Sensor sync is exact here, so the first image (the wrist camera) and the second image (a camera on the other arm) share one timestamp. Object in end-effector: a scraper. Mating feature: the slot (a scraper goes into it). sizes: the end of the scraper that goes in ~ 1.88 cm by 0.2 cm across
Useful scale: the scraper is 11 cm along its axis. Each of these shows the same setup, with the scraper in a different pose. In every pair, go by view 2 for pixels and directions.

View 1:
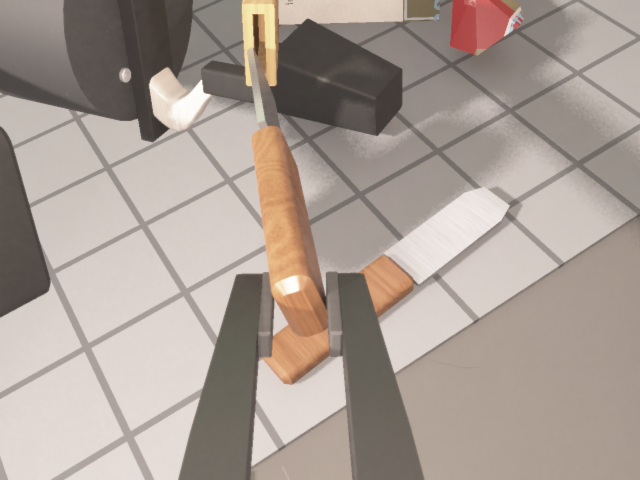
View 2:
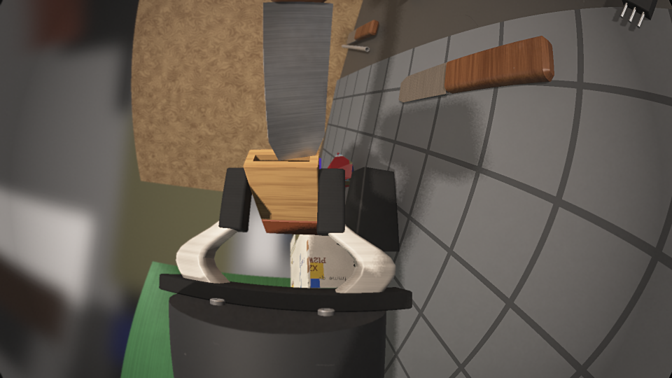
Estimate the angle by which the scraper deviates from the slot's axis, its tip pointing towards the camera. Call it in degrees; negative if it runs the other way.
+6

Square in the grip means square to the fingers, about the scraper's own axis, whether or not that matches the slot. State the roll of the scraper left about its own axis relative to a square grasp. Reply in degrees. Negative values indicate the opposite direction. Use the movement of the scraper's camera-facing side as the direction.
-19

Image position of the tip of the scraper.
(296, 157)

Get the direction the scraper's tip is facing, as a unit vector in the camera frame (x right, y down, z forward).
[-0.07, 0.76, 0.65]

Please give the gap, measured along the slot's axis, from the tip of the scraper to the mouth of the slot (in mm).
0.7 mm

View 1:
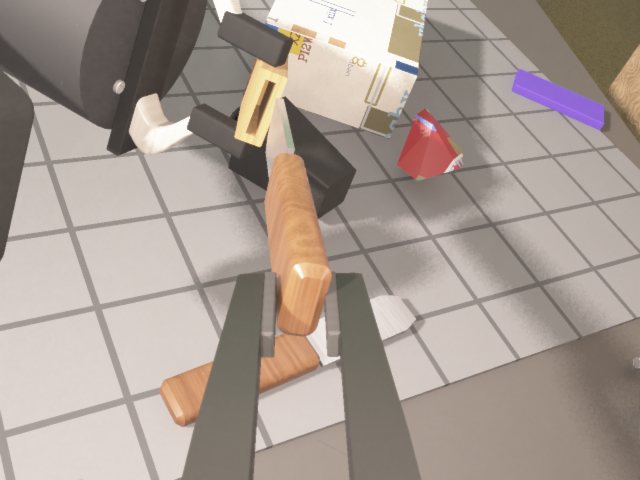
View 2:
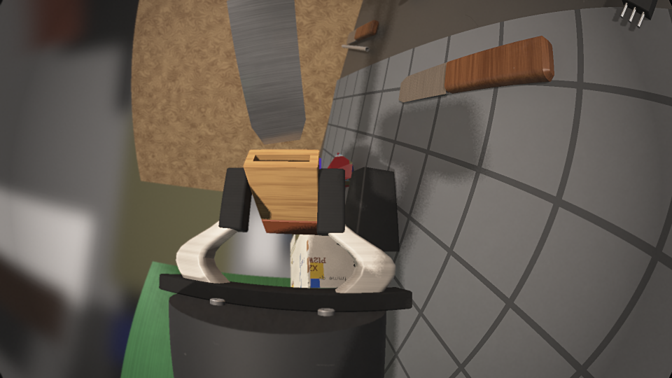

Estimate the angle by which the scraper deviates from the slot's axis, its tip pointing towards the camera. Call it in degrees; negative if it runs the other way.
+5

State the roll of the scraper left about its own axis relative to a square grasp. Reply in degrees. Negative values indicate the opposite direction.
+13

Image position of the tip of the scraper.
(282, 141)

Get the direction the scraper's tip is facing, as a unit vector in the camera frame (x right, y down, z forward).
[0.03, 0.72, 0.69]

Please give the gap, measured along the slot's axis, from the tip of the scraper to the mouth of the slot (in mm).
3.9 mm

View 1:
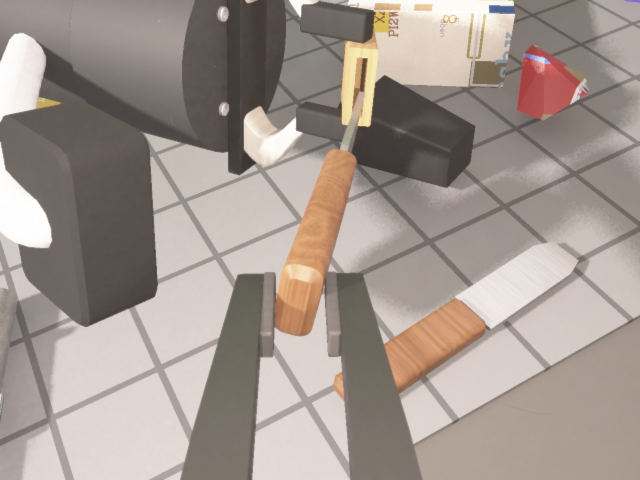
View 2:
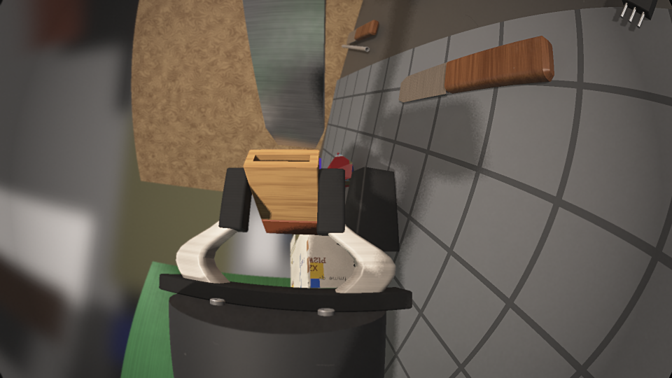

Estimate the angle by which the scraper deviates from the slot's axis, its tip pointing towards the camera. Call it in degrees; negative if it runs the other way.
-8

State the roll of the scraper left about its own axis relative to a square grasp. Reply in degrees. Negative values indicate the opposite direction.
+10

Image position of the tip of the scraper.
(296, 145)

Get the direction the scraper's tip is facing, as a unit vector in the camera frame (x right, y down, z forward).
[-0.04, 0.57, 0.82]

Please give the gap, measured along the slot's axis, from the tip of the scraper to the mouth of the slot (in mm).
5.4 mm

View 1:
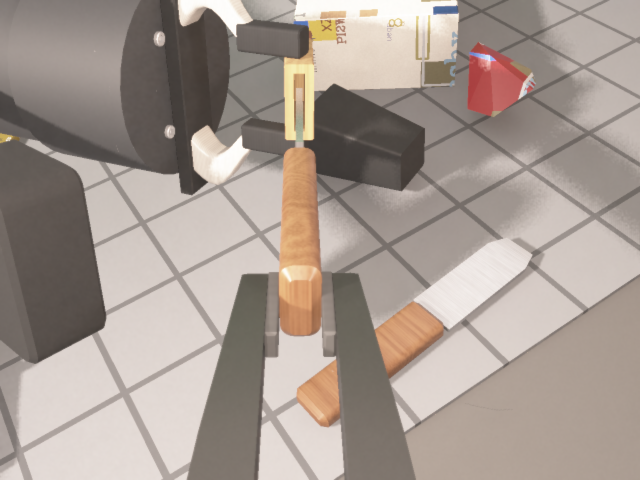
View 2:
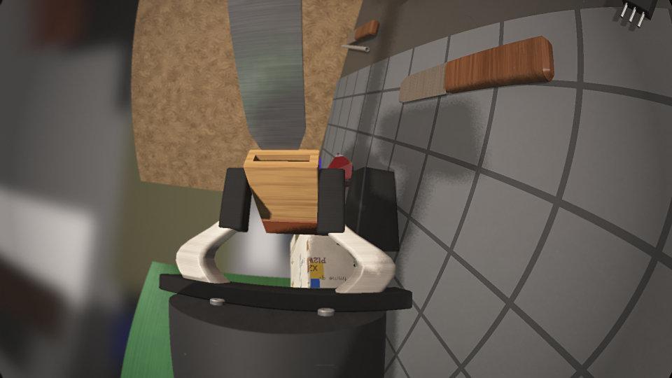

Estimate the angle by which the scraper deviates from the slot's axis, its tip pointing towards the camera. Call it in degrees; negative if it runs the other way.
0

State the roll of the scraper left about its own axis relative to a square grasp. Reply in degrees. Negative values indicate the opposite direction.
0

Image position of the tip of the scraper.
(279, 149)

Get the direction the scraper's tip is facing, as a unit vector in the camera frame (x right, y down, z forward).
[-0.03, 0.67, 0.74]

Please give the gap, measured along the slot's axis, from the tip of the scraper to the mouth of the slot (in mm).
4.0 mm

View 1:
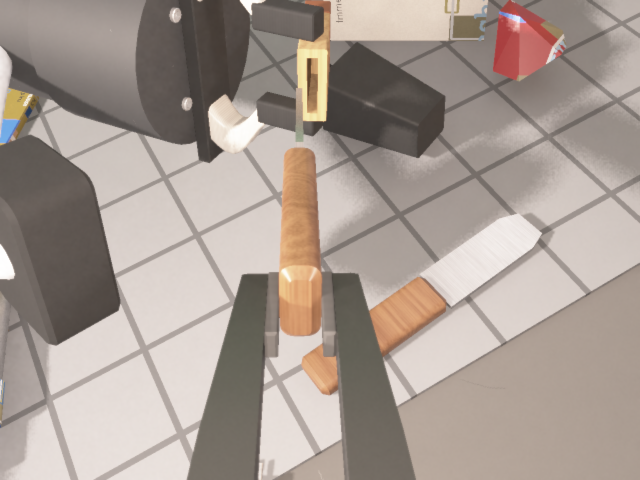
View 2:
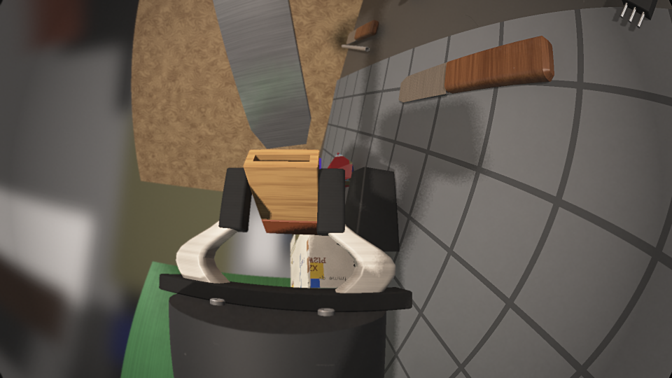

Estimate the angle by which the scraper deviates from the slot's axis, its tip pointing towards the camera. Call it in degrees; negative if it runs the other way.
+6

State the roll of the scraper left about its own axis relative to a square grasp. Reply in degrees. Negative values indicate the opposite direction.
0

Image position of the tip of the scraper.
(286, 145)

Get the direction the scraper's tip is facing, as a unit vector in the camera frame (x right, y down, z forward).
[0.12, 0.72, 0.69]

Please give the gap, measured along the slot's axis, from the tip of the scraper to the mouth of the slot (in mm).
8.5 mm
